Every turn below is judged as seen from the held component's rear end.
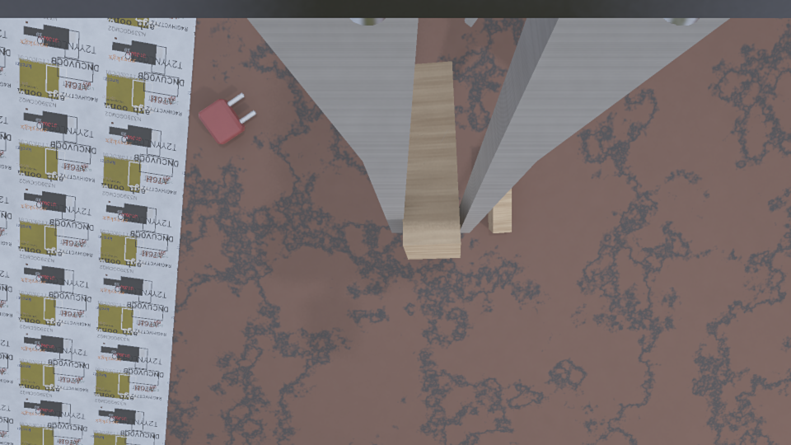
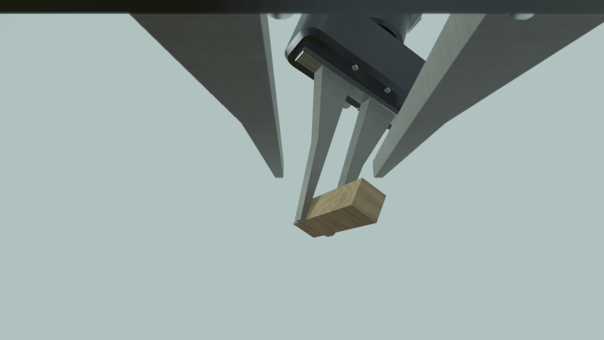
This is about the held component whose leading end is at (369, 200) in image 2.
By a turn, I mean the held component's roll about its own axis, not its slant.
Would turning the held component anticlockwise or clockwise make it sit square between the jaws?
clockwise
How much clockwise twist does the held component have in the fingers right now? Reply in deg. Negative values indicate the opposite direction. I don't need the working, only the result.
-7
